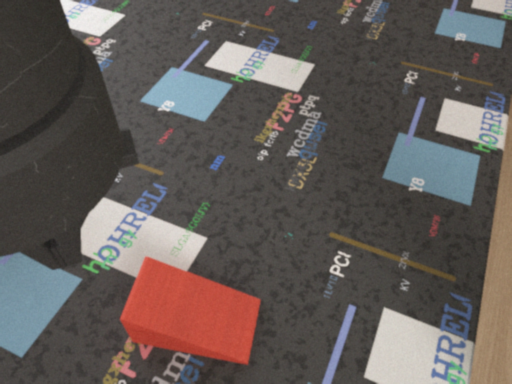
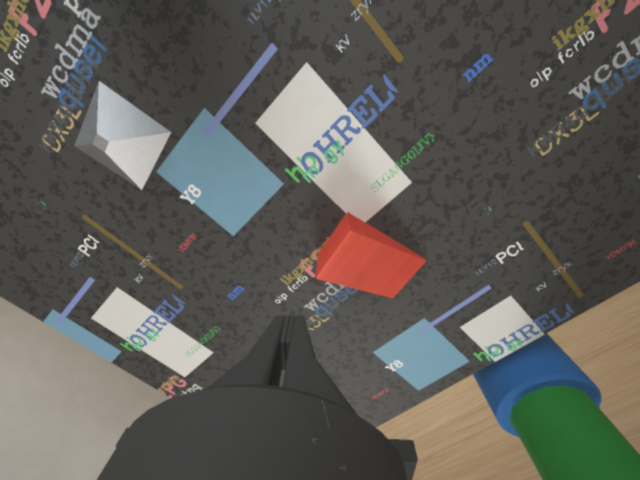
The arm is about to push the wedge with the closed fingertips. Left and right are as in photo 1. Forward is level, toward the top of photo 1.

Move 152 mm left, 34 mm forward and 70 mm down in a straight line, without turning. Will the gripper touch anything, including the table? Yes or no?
No
